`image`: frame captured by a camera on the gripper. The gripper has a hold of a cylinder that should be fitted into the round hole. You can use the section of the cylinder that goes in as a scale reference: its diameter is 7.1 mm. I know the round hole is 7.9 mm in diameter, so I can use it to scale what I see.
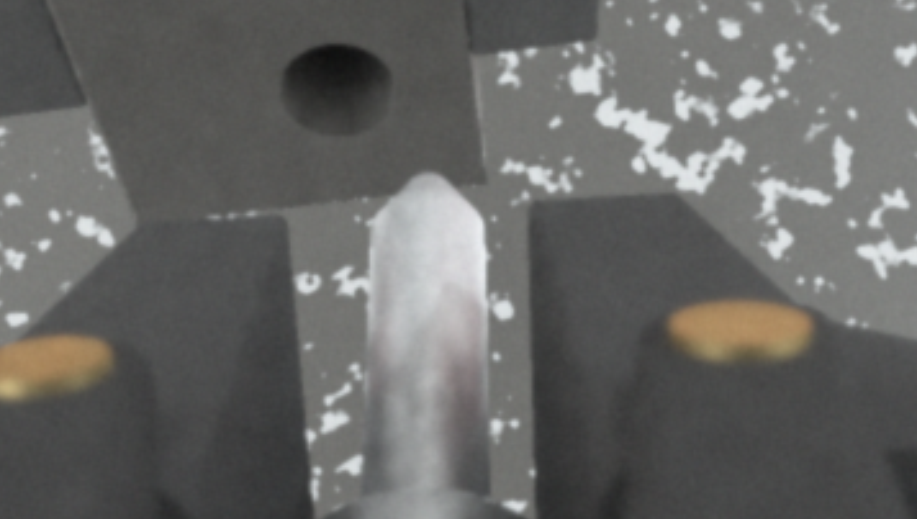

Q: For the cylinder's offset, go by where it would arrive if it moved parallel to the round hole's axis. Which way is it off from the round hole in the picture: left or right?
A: Right
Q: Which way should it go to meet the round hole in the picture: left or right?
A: Left
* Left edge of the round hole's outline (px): (279, 92)
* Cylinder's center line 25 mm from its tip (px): (425, 504)
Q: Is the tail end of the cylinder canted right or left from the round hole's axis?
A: Left
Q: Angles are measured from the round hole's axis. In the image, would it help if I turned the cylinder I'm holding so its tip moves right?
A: No
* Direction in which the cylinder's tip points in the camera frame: [0.02, -0.80, 0.60]
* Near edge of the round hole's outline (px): (335, 43)
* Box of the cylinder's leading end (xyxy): [409, 173, 446, 200]
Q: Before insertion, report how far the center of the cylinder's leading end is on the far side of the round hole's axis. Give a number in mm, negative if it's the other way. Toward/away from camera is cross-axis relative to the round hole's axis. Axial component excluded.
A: 0.6
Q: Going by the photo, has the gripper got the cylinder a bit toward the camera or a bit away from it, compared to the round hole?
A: A bit away from the camera, 0.6 mm.
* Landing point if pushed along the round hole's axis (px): (424, 98)
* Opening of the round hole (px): (337, 91)
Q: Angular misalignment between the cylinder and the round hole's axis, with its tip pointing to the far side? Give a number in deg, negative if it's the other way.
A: -0.1
